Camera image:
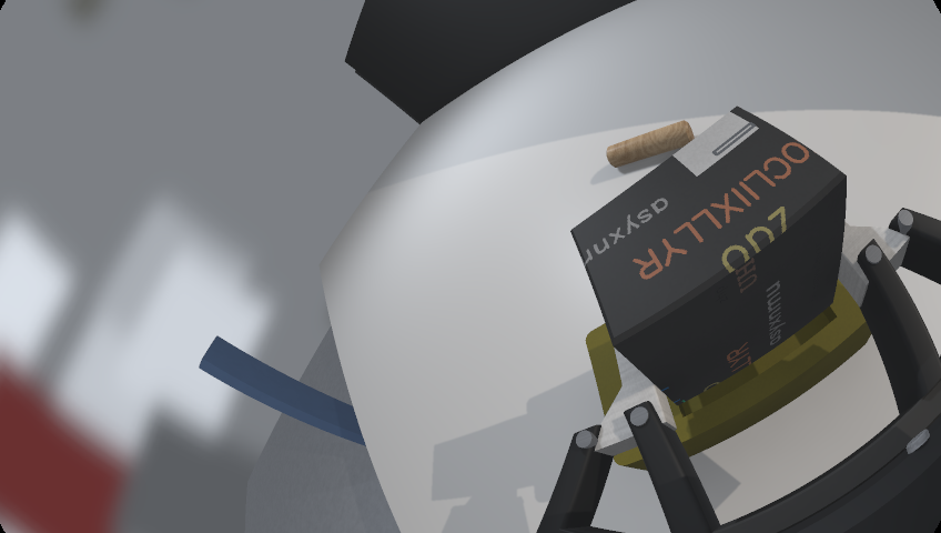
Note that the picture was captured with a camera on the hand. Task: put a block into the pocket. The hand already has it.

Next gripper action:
It's lined up and straight, so guide it straight in.
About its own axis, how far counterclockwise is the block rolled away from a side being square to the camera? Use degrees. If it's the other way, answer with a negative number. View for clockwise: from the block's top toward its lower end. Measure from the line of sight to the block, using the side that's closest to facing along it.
15
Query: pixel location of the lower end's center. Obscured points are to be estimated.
x=734, y=312
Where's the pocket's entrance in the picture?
x=738, y=322
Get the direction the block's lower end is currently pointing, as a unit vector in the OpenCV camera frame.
[0.71, 0.53, 0.47]
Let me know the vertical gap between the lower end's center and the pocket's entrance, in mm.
9 mm
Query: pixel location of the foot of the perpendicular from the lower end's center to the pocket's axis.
x=735, y=309
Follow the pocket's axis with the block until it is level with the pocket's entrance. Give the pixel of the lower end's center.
x=737, y=324
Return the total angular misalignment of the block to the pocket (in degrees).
0°
